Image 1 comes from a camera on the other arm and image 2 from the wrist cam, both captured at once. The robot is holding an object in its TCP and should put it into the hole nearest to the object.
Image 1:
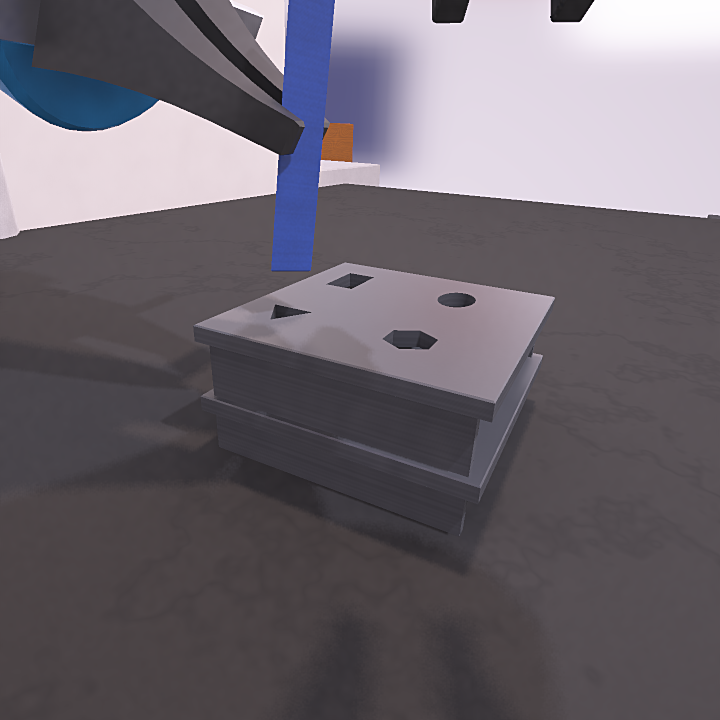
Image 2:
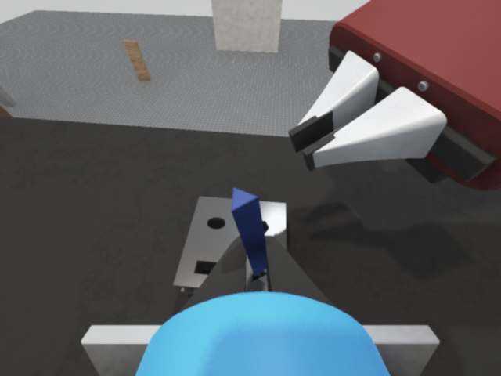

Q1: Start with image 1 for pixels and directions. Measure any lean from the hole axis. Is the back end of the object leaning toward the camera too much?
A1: No
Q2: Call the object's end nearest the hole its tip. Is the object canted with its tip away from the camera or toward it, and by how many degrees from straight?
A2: Tip toward the camera, 5.4°
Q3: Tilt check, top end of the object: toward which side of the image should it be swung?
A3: Left
